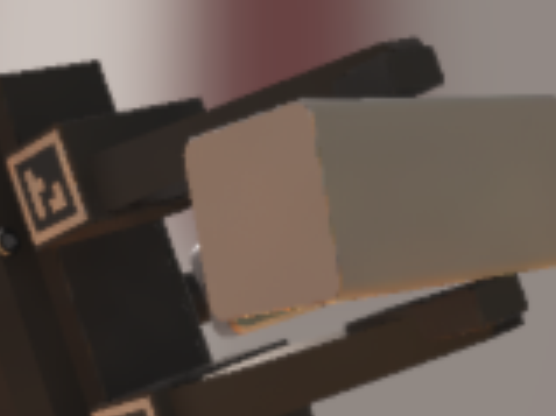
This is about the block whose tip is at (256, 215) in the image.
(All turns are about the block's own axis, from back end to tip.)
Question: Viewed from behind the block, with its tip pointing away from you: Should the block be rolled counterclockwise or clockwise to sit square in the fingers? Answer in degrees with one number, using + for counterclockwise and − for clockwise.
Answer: -6.0

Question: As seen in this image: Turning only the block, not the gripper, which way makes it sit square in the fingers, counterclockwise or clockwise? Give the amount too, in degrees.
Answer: 6.0 degrees counterclockwise
